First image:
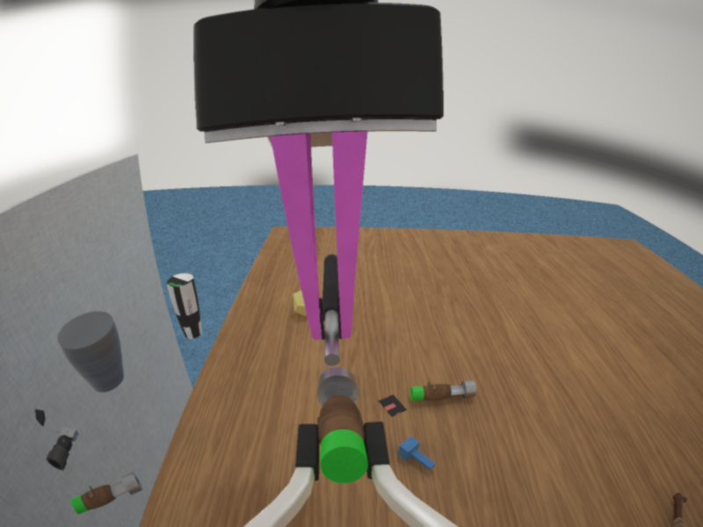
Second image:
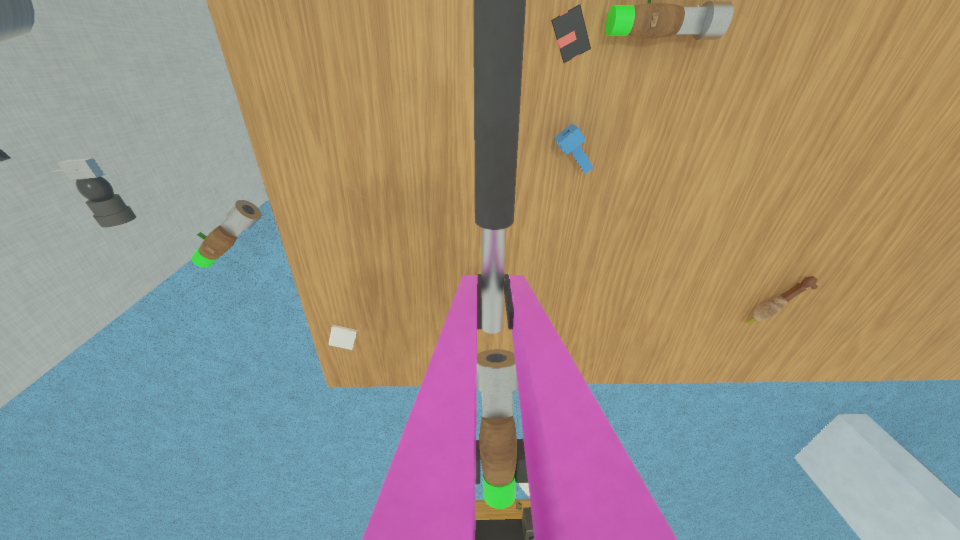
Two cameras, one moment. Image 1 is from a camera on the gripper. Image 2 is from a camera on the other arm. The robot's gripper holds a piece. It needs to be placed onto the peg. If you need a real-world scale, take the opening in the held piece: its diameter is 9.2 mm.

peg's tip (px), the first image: (332, 360)
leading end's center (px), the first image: (337, 384)
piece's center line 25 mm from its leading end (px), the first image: (338, 406)
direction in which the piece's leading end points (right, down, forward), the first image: [-0.08, -0.06, 0.99]
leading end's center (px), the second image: (496, 357)
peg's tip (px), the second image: (491, 326)
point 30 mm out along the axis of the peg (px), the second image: (490, 377)
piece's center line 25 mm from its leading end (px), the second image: (497, 409)
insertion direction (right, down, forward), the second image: [0.00, -0.86, -0.51]
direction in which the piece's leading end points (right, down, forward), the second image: [-0.03, -0.98, -0.18]
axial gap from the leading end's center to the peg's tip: 18.7 mm
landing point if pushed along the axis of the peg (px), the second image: (497, 324)
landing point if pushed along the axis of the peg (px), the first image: (336, 361)

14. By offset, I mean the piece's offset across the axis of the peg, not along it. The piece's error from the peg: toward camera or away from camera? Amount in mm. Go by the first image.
Away from camera, 1.0 mm.

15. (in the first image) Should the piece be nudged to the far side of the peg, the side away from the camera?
No

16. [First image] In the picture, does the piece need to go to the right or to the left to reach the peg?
It needs to go to the left.

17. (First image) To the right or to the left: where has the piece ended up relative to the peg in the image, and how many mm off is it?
To the right, 2.4 mm

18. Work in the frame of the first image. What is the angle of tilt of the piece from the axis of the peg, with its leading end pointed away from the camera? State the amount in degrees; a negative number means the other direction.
20.2

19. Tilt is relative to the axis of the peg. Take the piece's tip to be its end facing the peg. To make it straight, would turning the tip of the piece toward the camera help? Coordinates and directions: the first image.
Yes

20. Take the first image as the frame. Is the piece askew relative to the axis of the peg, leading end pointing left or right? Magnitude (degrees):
left, 0.9 degrees
